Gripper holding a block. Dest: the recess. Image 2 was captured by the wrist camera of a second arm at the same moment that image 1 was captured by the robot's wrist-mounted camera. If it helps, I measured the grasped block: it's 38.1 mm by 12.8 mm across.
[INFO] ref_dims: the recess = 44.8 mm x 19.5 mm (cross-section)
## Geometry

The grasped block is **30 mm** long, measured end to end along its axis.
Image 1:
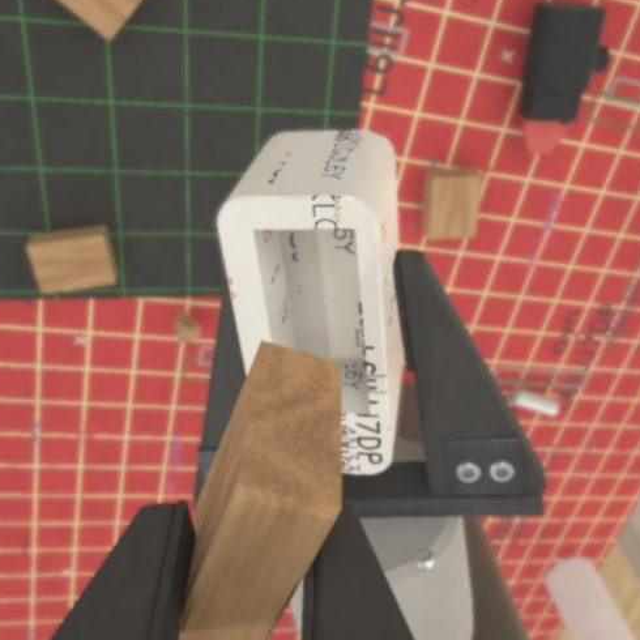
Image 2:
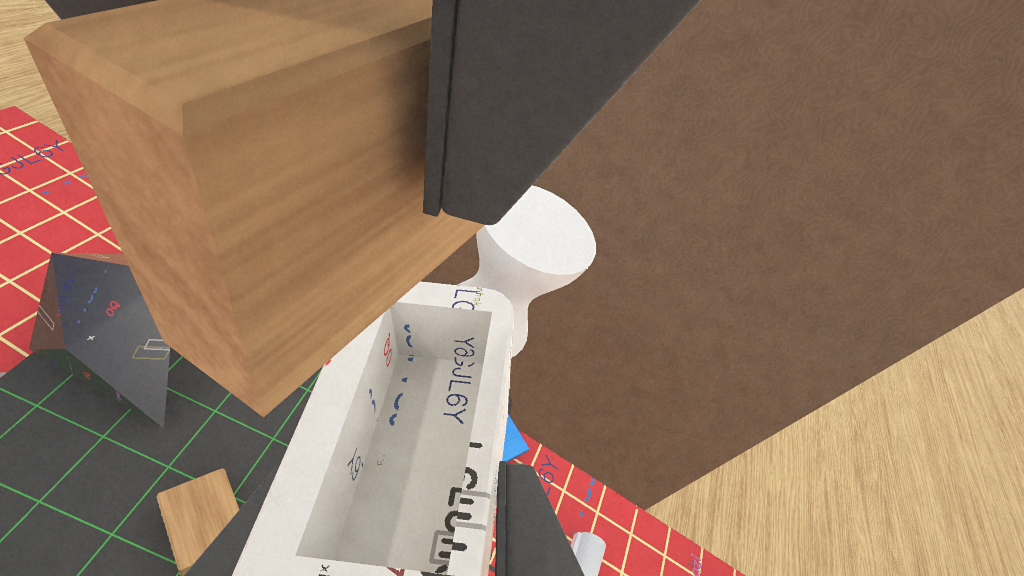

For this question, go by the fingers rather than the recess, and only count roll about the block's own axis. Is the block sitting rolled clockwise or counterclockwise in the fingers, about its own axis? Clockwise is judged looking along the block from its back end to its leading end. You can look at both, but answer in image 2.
Clockwise

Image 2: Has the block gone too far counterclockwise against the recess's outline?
No

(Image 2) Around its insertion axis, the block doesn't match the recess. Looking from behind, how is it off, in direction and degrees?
Clockwise by 25.4°

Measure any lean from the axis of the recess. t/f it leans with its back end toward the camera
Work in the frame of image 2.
true

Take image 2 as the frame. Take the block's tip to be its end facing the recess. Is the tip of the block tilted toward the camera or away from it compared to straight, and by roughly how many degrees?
Away from the camera, 4.1°

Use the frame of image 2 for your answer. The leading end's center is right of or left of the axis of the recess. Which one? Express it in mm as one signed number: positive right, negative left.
-3.1

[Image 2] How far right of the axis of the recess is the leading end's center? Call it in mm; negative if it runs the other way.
-3.1

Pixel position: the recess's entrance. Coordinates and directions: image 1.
x=315, y=328

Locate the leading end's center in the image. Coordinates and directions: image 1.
x=264, y=434

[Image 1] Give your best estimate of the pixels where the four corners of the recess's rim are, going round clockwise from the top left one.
x=252, y=228, x=355, y=228, x=370, y=414, x=282, y=410

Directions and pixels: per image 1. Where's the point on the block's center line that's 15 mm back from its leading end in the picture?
x=255, y=506

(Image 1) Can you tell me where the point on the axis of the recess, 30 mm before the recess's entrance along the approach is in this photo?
x=282, y=433

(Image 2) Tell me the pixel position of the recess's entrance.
x=412, y=410

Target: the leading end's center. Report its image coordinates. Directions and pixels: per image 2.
x=360, y=273

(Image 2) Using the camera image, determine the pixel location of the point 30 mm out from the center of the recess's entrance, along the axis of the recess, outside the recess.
x=388, y=270

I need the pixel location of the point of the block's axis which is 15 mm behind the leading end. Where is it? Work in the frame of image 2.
x=358, y=163

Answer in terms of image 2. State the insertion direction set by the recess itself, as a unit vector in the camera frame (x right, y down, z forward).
[-0.04, 0.70, 0.71]

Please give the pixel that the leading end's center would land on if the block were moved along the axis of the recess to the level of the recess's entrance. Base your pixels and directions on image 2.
x=391, y=412

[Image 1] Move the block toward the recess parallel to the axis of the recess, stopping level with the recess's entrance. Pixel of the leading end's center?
x=300, y=330

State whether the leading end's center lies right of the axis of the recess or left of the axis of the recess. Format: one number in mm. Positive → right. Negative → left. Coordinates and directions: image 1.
-2.7

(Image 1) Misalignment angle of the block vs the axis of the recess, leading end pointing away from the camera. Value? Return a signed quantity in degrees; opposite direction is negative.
2.7

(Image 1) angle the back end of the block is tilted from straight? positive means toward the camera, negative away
+2.7°
